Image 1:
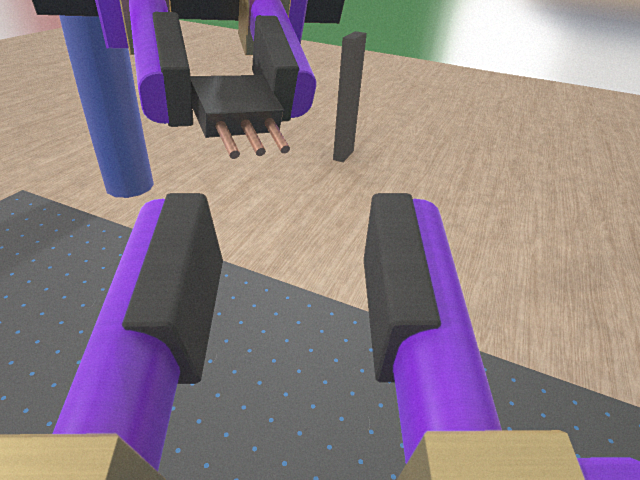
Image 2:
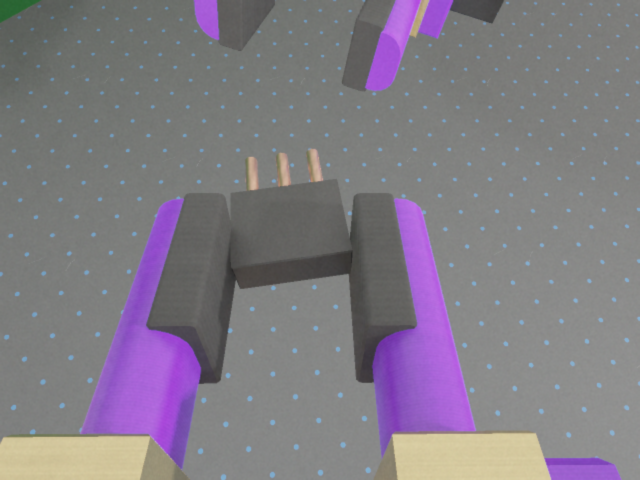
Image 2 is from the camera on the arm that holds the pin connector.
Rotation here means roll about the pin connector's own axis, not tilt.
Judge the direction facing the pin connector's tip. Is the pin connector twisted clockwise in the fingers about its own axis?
Yes
